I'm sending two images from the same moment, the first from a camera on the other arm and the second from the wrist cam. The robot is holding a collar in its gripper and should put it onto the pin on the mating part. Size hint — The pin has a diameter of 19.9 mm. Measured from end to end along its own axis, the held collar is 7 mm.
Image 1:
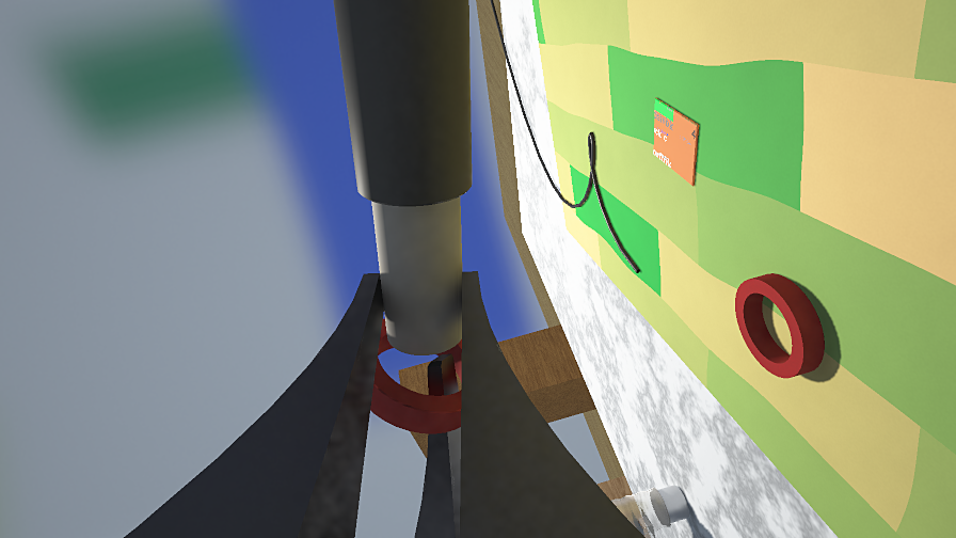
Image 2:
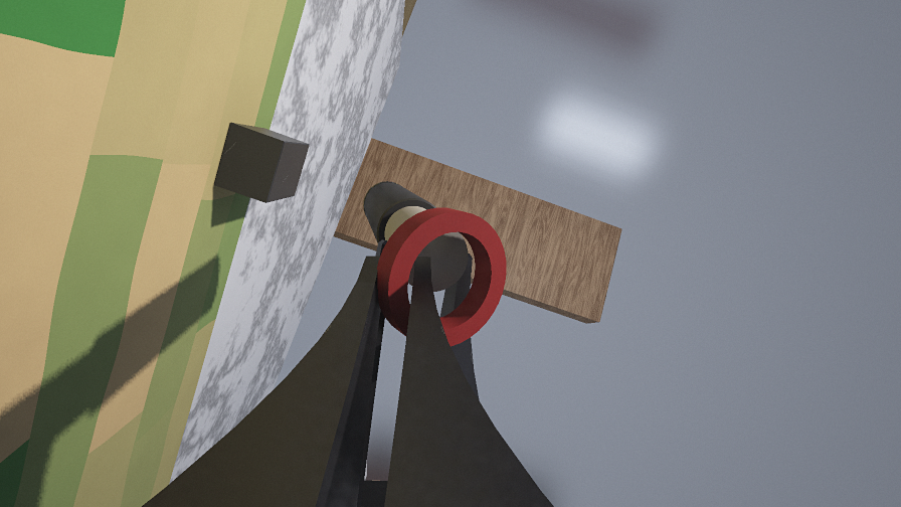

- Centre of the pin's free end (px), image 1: (425, 331)
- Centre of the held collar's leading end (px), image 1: (425, 358)
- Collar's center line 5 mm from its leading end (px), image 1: (420, 372)
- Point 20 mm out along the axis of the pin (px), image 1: (430, 391)
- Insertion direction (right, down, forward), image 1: [-0.01, -0.88, -0.47]
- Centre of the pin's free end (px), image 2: (433, 257)
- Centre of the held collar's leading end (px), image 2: (436, 274)
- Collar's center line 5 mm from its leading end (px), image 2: (446, 278)
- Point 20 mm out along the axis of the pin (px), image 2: (449, 275)
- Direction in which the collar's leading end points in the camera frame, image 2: [-0.55, -0.21, 0.81]
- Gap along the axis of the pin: 0.63 cm
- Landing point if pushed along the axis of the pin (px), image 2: (432, 268)
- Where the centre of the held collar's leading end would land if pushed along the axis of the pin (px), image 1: (424, 339)
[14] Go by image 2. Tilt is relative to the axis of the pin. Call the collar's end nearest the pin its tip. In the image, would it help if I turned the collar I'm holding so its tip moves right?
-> Yes
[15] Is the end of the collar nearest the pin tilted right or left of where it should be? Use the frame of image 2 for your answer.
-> left
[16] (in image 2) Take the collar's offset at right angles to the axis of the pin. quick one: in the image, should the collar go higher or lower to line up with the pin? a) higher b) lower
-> a
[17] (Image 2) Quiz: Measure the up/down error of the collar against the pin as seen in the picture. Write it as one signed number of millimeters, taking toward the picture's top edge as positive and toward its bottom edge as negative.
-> -3.2 mm
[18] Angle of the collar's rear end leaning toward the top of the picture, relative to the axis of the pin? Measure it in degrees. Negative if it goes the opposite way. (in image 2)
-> -2
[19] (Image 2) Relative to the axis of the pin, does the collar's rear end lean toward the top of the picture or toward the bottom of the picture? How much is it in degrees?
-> Down, 2°
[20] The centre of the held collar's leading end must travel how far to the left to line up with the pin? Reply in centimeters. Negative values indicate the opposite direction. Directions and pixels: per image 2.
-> -0.04
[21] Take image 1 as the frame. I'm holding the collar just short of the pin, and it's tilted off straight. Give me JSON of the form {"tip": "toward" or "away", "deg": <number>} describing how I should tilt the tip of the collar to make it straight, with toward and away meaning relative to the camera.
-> {"tip": "away", "deg": 5}
